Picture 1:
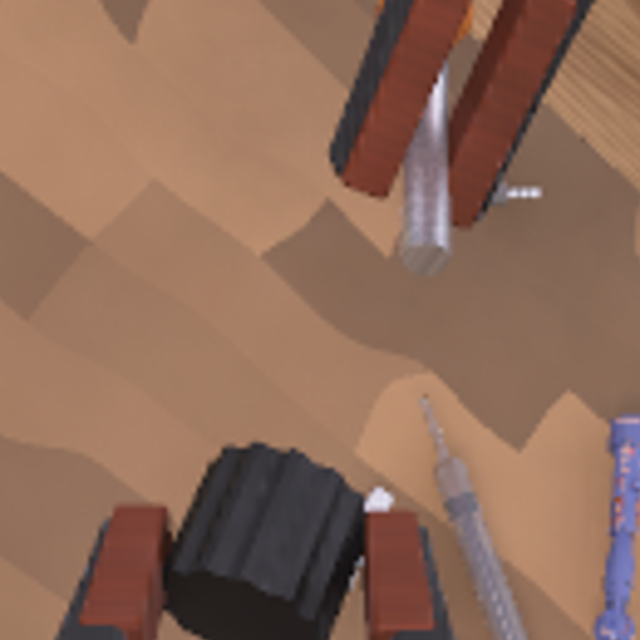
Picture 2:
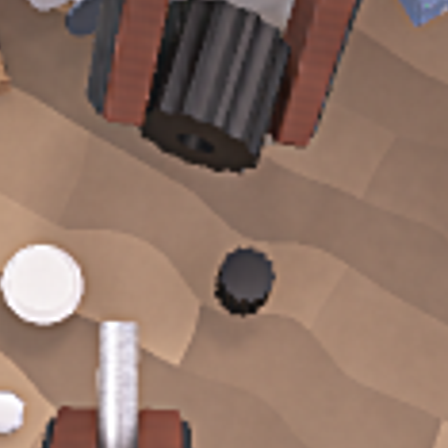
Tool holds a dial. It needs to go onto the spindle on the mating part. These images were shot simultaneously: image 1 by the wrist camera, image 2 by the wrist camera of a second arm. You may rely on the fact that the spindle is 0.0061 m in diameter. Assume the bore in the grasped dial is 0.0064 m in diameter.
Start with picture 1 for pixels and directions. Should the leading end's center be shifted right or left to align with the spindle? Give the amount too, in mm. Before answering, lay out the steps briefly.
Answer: Leading end at (290, 497), spindle at (425, 259)
Gap along the axis ≈ 30.7 mm
Pushed straight on, it lands at (299, 296)
Its miss has a component of 125.6 px left
Scale that way ≈ 7.7 px/mm
Offset = 125.6 / 7.7 = 16.3 mm
So: right, 16.3 mm

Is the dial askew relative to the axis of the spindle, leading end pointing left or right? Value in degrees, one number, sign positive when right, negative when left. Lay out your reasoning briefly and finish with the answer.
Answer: Leading end at (290, 497)
10 mm back along its center line: (263, 564)
If it were straight, that would be at (287, 569)
The difference has a component of 24.3 px left
At about 8.31 px/mm, that's 24.3 / 8.31 = 2.9 mm
Its back end leans asin(2.9 / 10) = 17° that way, so its leading end points right
So: 17

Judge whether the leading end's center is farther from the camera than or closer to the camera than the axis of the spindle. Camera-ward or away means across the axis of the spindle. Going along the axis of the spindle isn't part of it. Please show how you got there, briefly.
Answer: Picture 1: leading end at (290, 497), spindle at (425, 259)
Picture 2: leading end at (195, 142), spindle at (119, 324)
Let g be the gap along the axis, d the offset away from picture 1's camera, and s the offset to the right in picture 1
s ≈ -16.3 mm
In picture 1 it looks 28.1 mm out along the axis: 0.76 g + 0.65 d + 0.04 s = 28.1
In picture 2 it looks 29.2 mm out along the axis: 1.0 g - 0.09 d + 0.04 s = 29.2
Solving: g = 30.6 mm, d = 8.4 mm
So: farther

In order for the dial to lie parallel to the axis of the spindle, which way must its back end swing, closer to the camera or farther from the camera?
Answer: farther
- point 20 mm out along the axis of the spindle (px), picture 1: (425, 390)
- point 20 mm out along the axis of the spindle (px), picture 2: (120, 187)
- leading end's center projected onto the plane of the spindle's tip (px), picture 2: (192, 335)

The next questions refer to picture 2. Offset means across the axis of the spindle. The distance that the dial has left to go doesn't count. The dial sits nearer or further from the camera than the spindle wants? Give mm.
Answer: Further, 14.1 mm.

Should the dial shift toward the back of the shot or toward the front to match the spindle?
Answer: Toward the front
